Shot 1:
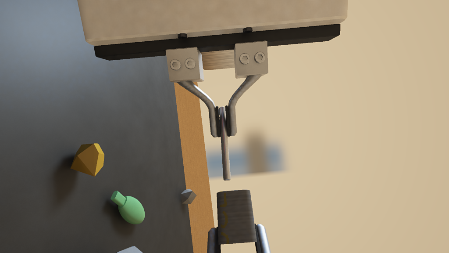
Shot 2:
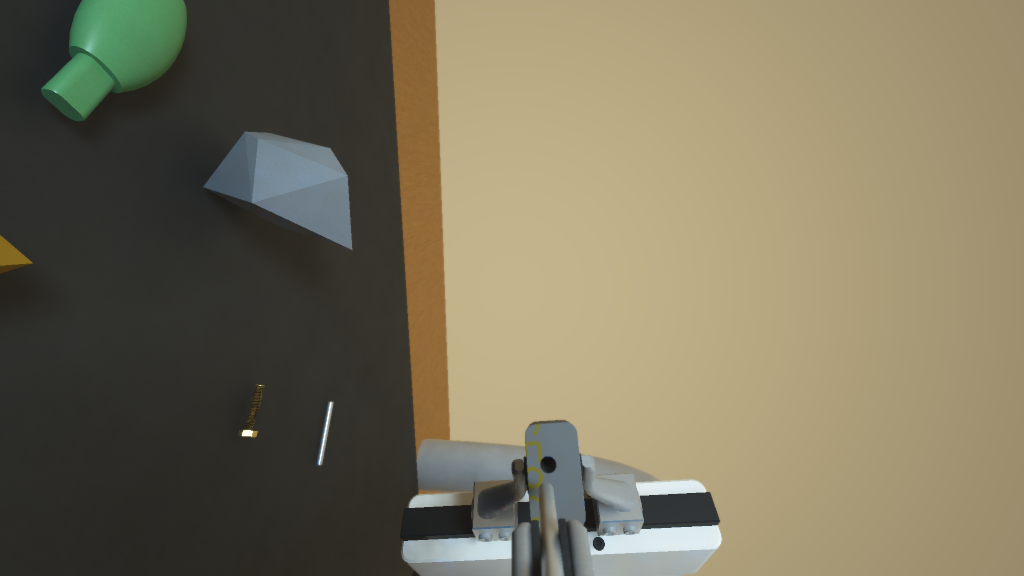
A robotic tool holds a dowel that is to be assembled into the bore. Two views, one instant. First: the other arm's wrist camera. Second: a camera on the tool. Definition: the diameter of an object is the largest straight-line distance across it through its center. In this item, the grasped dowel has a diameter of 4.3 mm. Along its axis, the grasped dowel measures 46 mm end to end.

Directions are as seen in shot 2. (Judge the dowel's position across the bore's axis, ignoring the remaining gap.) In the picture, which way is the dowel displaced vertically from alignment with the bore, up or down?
Down

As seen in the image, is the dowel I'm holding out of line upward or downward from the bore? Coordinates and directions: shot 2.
downward

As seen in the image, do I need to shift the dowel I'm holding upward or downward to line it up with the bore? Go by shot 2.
upward

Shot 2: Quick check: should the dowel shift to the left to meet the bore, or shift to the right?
It should shift to the right.

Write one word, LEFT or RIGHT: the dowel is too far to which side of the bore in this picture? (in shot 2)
LEFT

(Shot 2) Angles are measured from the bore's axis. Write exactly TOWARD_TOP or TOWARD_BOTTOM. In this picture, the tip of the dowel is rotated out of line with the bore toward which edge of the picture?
TOWARD_TOP

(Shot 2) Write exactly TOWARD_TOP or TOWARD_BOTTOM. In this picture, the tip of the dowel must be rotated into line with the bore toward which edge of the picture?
TOWARD_BOTTOM

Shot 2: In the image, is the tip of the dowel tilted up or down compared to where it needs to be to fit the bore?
up
